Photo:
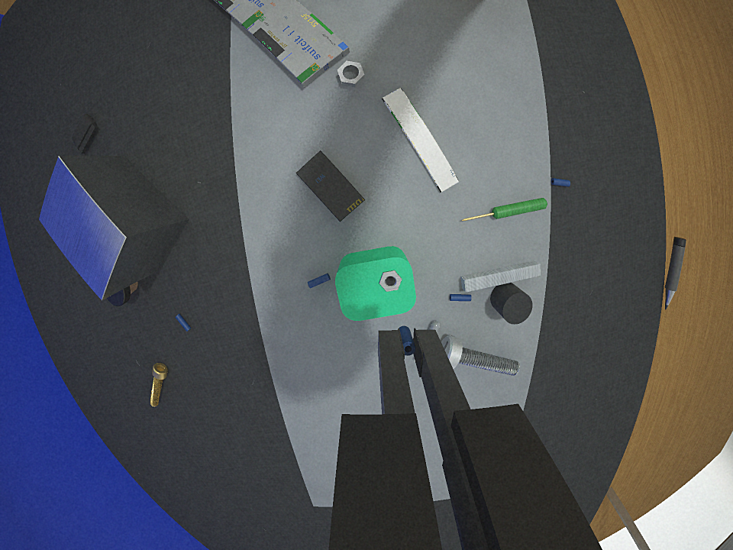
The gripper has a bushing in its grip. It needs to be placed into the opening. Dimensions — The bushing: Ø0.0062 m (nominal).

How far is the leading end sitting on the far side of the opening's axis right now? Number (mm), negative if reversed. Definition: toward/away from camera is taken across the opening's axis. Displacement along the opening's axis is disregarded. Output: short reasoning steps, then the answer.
Leading end at (403, 332), opening at (390, 281)
Gap along the axis ≈ 85.9 mm
Pushed straight in, it lands at (390, 277)
Its miss has a component of 4.0 px to the near side
Scale that way ≈ 1.31 px/mm
Offset = 4.0 / 1.31 = 3.1 mm
So: -3.1
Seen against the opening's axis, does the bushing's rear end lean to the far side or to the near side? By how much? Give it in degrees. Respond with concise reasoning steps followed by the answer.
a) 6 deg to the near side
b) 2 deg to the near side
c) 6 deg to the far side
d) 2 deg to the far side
Leading end at (403, 332)
10 mm back along its center line: (405, 340)
If it were straight, that would be at (406, 342)
The difference has a component of 2.1 px to the near side
At about 1.97 px/mm, that's 2.1 / 1.97 = 1.1 mm
Its rear end leans asin(1.1 / 10) = 6° that way, so its leading end points to the far side
So: a
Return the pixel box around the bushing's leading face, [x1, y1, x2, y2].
[397, 325, 410, 338]
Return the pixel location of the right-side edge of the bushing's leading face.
(410, 330)
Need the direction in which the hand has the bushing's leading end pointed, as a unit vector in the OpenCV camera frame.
[0.02, -0.19, 0.98]
